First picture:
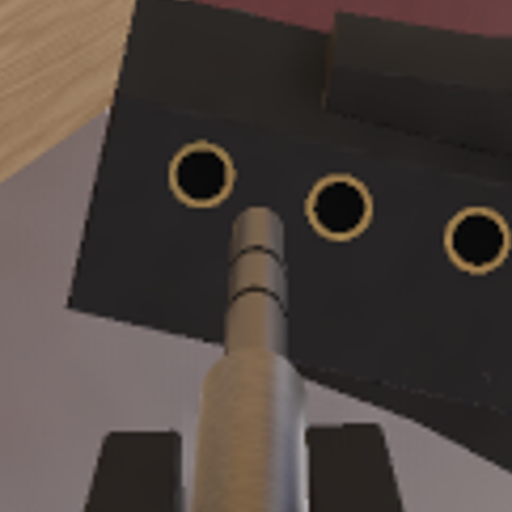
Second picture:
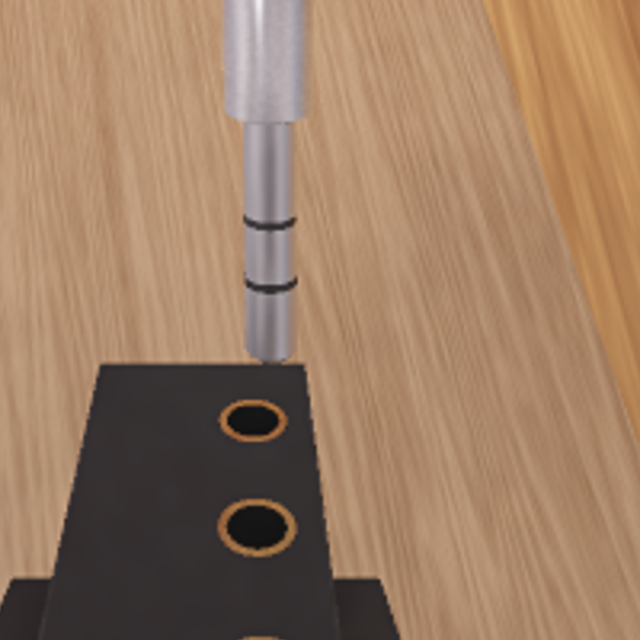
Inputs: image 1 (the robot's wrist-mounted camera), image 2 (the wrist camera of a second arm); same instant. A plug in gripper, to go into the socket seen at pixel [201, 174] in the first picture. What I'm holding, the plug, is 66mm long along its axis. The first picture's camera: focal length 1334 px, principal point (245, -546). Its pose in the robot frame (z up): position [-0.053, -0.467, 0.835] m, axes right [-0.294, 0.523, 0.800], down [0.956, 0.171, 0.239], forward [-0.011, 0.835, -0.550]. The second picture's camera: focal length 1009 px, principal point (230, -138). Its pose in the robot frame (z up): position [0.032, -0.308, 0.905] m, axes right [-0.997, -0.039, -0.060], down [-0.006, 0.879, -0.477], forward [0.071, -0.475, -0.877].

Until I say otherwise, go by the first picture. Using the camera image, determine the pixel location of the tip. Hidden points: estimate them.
(258, 228)
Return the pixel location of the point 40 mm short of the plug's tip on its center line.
(251, 478)
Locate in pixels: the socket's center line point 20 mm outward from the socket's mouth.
(195, 265)
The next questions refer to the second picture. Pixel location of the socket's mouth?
(253, 420)
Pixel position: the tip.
(271, 353)
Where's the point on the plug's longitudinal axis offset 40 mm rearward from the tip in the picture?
(268, 25)
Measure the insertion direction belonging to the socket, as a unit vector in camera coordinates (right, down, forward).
[0.00, 1.00, 0.08]
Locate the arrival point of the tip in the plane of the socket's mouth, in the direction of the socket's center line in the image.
(271, 457)
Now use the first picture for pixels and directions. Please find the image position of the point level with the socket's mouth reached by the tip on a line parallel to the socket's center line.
(257, 172)
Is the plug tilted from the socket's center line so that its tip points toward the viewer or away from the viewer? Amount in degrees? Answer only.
0°
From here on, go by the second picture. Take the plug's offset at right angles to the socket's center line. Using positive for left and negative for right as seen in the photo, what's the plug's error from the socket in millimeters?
-2.3 mm
